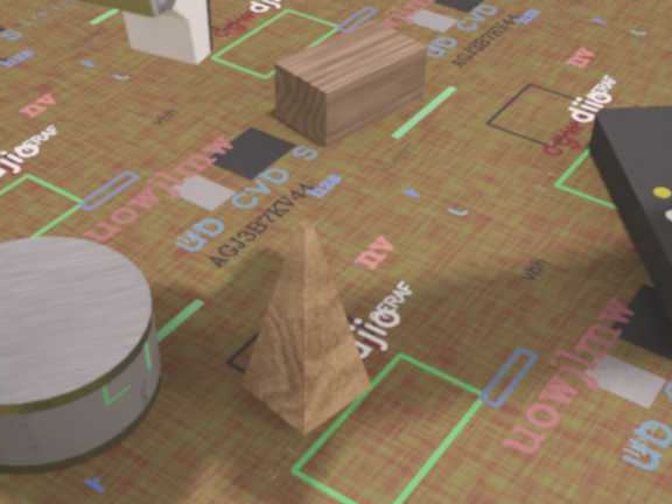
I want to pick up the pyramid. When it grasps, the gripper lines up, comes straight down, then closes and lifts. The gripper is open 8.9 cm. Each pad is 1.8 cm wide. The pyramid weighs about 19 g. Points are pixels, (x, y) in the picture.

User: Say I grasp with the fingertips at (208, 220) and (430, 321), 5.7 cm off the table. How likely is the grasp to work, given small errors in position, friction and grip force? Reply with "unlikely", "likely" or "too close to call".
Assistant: likely
